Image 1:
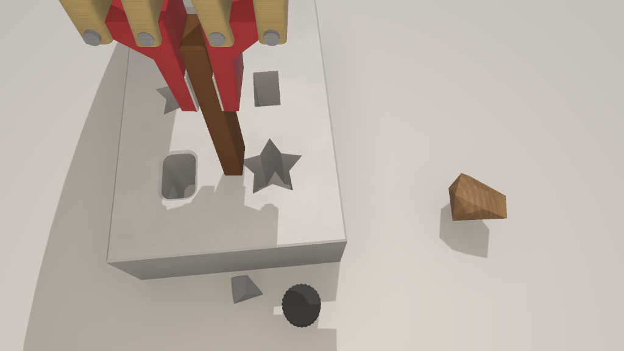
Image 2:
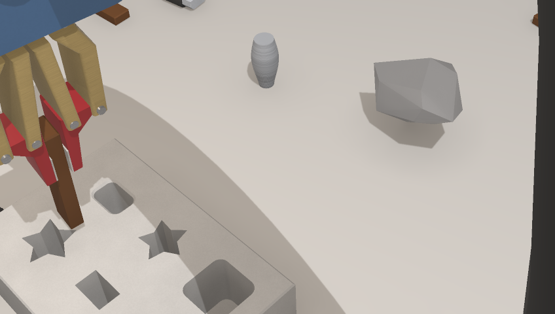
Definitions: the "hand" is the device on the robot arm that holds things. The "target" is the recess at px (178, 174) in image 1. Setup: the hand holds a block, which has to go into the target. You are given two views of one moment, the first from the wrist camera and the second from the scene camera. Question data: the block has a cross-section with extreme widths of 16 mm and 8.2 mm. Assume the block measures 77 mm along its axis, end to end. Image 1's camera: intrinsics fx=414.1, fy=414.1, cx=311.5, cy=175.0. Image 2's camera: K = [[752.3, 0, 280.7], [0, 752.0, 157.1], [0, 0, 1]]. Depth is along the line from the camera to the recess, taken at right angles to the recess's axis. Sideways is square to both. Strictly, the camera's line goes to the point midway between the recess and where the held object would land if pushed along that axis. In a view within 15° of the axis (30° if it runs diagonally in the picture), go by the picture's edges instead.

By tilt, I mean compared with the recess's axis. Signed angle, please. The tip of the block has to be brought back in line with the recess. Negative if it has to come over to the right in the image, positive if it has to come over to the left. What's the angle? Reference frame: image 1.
-2°

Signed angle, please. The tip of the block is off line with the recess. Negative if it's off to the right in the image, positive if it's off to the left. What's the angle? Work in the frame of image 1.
2°

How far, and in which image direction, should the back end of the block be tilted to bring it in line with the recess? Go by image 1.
2° to the left

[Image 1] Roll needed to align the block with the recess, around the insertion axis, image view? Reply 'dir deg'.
ccw 5

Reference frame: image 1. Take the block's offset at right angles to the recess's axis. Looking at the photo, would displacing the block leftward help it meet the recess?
Yes

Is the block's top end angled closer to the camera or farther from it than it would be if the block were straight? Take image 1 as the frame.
It's angled farther from the camera.
